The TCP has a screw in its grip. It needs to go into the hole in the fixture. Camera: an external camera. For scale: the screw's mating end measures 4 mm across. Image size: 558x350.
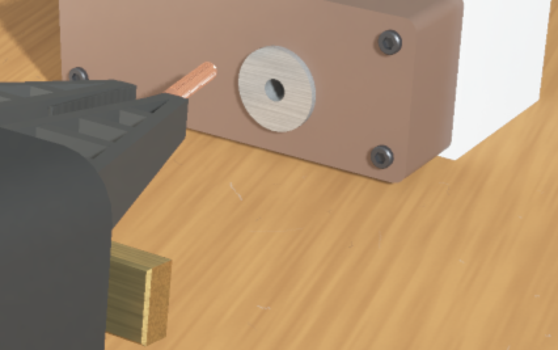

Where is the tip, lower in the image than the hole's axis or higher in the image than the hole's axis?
higher
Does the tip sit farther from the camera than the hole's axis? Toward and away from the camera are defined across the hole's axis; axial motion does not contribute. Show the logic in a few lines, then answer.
Tip at (209, 70), hole at (274, 90)
Gap along the axis ≈ 8.2 mm
Pushed straight in, it lands at (229, 59)
Its miss has a component of 26.3 px farther from the camera
Scale that way ≈ 3.68 px/mm
Offset = 26.3 / 3.68 = 7.1 mm
=> yes
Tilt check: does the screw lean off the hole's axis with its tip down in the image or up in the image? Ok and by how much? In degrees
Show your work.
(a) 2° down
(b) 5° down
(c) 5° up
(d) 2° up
Tip at (209, 70)
10 mm back along its center line: (187, 86)
If it were straight, that would be at (182, 83)
The difference has a component of 4.5 px down in the image
At about 4.86 px/mm, that's 4.5 / 4.86 = 0.9 mm
Its back end leans asin(0.9 / 10) = 5° that way, so its tip points up in the image
=> c
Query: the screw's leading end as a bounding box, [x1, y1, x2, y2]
[200, 61, 217, 79]
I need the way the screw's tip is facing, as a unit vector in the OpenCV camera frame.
[0.42, -0.49, 0.76]
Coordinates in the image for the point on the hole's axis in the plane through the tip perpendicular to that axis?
(254, 101)
